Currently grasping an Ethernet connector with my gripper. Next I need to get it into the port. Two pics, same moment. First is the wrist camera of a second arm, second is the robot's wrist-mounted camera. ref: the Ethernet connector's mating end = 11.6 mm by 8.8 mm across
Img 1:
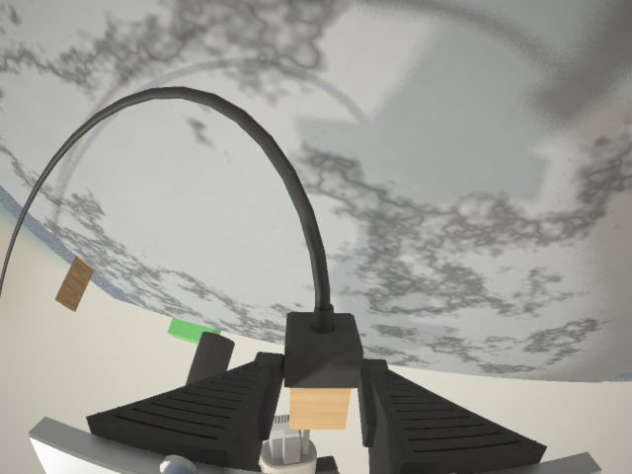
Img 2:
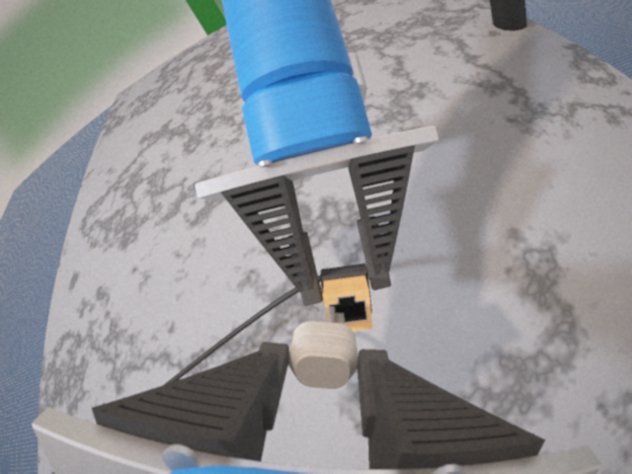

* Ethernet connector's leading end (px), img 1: x=288, y=421
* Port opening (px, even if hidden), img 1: x=316, y=411
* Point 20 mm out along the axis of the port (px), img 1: x=312, y=452
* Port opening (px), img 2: x=348, y=312
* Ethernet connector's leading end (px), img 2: x=325, y=320
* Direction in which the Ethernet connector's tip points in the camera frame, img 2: [0.04, -0.18, 0.98]
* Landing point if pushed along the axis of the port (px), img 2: x=325, y=315
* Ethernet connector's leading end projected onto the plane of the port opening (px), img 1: x=289, y=410
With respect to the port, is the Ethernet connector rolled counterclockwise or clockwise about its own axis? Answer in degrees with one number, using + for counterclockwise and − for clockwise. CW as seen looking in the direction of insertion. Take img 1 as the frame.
-13
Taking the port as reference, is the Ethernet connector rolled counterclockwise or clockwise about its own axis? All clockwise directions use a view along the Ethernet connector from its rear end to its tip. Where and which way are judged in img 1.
Clockwise
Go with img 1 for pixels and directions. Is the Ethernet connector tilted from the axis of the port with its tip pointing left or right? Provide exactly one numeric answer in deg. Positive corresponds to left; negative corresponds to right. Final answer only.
0
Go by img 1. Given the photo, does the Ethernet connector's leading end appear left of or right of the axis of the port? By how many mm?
Left, 8.0 mm
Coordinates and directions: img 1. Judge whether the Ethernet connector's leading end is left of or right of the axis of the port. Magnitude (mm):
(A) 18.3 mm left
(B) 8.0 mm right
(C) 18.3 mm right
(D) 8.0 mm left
D
